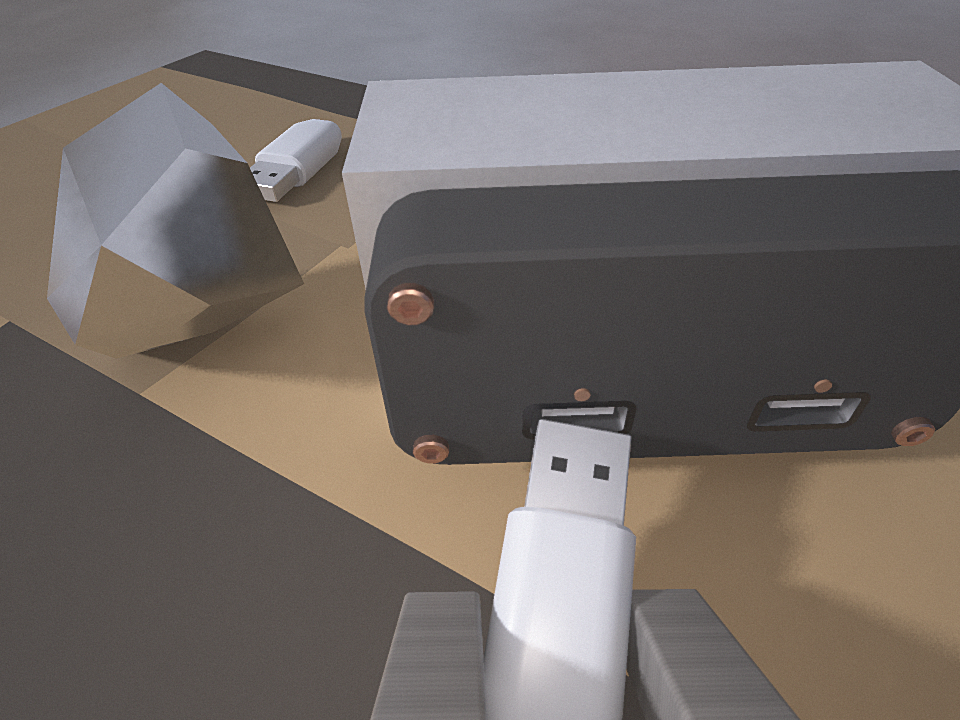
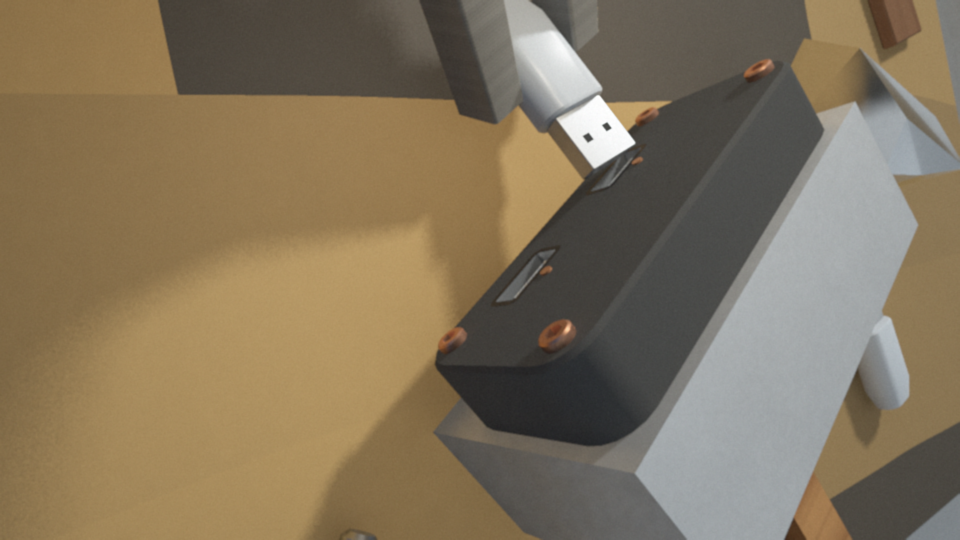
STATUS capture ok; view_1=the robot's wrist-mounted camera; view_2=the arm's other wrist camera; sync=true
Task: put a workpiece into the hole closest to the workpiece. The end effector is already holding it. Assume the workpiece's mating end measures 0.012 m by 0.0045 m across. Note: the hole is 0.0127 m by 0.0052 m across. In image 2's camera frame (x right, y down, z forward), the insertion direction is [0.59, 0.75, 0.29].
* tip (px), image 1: (582, 432)
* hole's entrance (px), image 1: (578, 420)
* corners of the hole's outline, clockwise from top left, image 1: (531, 409), (628, 406), (622, 431), (530, 434)
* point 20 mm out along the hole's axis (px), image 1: (603, 560)
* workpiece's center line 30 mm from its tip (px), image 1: (551, 685)
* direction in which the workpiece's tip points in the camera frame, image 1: [0.19, -0.88, 0.44]
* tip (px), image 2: (609, 162)
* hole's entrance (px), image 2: (616, 169)
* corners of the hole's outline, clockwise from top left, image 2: (622, 154), (642, 146), (609, 185), (589, 192)
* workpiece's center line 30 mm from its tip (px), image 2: (516, 39)
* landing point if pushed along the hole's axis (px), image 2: (615, 170)
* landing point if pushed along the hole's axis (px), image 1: (580, 420)
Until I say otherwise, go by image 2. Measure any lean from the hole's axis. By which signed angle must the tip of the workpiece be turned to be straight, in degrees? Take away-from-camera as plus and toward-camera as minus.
+22°
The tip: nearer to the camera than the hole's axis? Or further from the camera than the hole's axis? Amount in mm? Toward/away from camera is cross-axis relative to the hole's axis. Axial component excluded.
nearer, 0.2 mm
